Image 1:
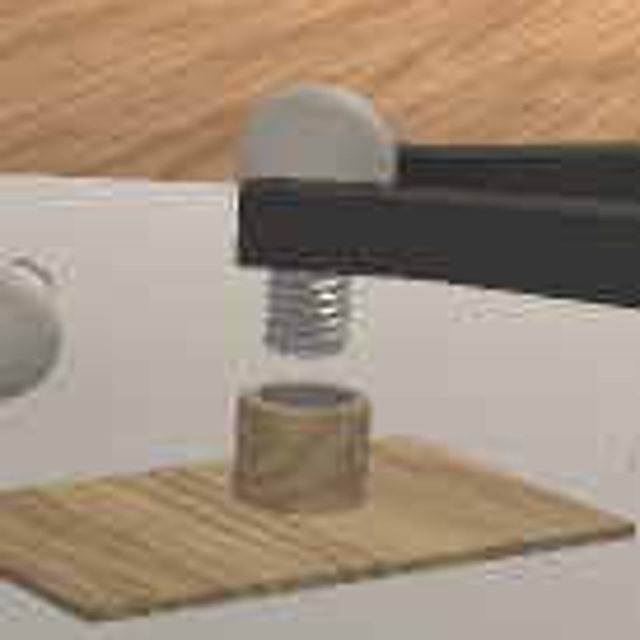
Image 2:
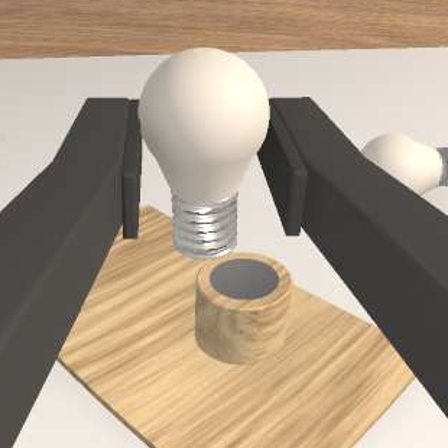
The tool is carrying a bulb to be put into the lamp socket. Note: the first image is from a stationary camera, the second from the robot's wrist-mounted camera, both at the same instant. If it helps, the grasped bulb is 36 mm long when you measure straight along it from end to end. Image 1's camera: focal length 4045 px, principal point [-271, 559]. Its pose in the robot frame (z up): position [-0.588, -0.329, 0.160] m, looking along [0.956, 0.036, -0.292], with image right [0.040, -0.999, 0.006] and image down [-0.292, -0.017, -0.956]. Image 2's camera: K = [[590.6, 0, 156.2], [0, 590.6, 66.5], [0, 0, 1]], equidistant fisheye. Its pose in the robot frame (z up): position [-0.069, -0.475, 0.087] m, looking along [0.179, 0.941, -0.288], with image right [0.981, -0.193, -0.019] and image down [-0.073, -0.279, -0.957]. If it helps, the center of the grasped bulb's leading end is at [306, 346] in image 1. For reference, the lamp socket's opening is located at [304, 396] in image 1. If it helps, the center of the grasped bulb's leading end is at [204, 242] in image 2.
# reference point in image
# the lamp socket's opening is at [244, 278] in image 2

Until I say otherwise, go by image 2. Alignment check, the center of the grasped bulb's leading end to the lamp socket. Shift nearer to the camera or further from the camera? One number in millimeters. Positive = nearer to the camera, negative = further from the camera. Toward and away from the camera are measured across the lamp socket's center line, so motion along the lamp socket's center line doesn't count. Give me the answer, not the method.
-1.5
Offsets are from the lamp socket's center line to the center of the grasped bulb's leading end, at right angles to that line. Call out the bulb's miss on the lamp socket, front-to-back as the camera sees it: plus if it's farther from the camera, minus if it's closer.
-1.5 mm
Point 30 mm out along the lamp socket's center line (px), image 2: [252, 136]
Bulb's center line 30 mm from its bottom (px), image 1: [315, 132]
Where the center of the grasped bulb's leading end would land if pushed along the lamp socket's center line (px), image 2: [203, 281]
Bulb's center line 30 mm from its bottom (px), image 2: [203, 87]
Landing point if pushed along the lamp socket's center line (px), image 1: [302, 410]
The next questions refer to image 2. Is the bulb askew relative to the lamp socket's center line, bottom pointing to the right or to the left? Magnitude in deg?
Right, 1°
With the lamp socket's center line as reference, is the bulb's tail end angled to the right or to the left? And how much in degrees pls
Left, 1°
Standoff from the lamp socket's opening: 9.1 mm
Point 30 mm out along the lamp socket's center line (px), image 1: [315, 185]
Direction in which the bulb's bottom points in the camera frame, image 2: [0.04, 0.96, 0.29]
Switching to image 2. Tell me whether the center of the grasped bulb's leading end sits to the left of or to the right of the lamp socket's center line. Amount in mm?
Left, 7.7 mm
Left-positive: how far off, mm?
7.7 mm
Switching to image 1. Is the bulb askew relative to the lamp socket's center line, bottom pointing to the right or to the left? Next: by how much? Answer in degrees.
0°
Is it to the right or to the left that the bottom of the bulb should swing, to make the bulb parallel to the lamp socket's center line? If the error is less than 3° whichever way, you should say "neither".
neither
